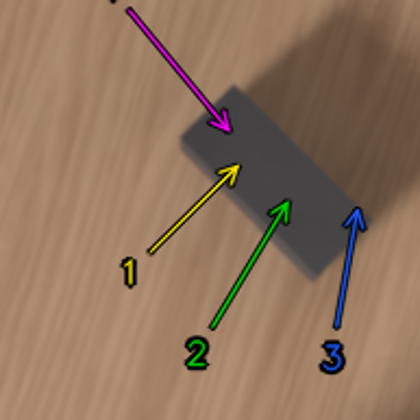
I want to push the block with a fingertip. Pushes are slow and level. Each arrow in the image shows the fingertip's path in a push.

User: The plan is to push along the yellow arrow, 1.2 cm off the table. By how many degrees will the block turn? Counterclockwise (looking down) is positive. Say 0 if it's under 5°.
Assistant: -25
